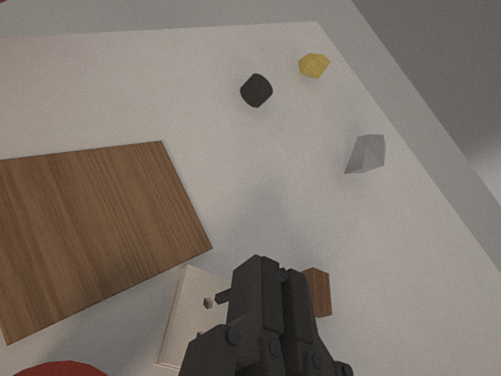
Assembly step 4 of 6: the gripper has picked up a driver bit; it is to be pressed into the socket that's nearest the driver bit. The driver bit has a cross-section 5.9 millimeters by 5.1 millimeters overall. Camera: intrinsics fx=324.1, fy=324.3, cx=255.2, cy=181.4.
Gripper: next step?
It's lined up and straight, so guide it straight in.
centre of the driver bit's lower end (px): (218, 298)
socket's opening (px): (208, 303)
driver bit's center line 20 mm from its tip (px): (243, 289)
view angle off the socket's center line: 32.4°
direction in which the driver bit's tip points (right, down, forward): [-0.62, 0.44, 0.65]
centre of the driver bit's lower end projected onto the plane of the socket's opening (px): (208, 303)
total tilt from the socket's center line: 0.2°
